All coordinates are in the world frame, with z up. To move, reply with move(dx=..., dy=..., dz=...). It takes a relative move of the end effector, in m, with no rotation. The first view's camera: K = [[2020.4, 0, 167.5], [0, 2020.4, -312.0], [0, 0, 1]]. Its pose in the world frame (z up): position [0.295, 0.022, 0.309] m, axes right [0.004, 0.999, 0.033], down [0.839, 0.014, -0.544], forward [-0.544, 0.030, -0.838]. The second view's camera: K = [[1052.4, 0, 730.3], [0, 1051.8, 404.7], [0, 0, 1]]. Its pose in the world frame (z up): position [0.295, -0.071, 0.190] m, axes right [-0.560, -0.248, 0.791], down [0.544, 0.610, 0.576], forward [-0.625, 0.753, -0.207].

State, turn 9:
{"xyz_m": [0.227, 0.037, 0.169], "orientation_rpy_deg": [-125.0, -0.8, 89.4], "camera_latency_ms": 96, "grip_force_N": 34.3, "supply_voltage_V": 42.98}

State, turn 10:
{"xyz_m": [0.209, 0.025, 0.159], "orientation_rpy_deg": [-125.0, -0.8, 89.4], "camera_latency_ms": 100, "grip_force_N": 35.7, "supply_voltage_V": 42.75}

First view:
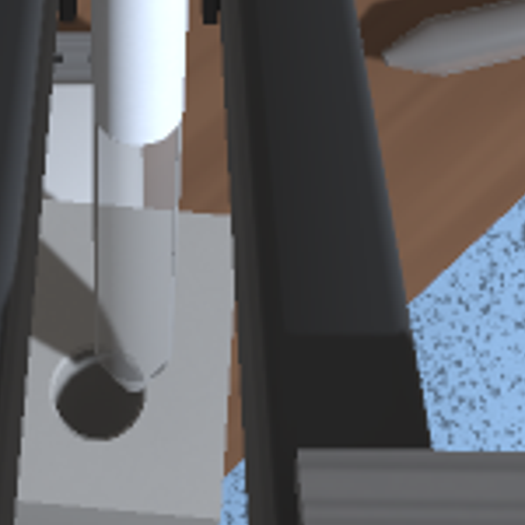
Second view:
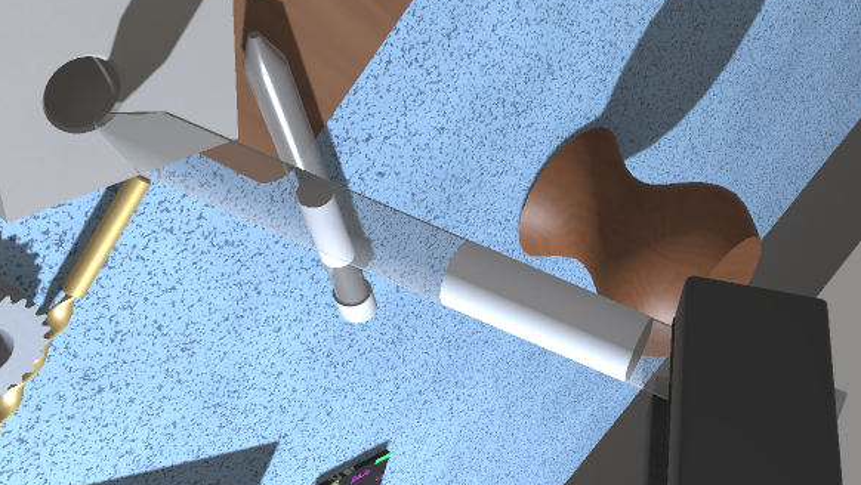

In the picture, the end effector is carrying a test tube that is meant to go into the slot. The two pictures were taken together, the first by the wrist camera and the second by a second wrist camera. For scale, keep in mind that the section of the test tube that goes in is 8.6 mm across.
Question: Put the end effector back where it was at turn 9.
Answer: move(dx=0.018, dy=0.012, dz=0.010)
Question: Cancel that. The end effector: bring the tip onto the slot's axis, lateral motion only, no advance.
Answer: move(dx=0.001, dy=-0.004, dz=0.000)
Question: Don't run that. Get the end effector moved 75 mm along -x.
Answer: move(dx=-0.075, dy=0.000, dz=0.000)
